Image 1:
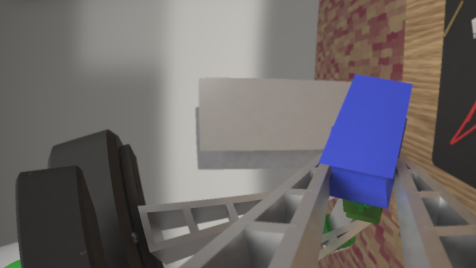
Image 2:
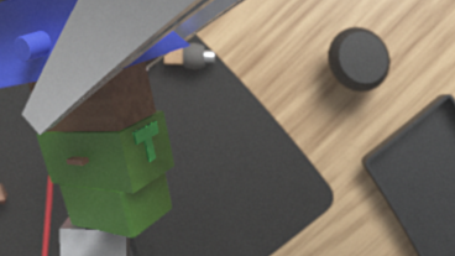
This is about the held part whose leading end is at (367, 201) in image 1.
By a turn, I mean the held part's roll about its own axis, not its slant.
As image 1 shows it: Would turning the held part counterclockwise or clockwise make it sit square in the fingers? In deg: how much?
counterclockwise, 13°

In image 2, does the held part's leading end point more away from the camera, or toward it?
away

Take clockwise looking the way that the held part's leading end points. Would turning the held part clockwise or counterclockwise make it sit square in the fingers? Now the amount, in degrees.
counterclockwise, 13°

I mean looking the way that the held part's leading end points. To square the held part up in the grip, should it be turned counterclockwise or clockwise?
counterclockwise
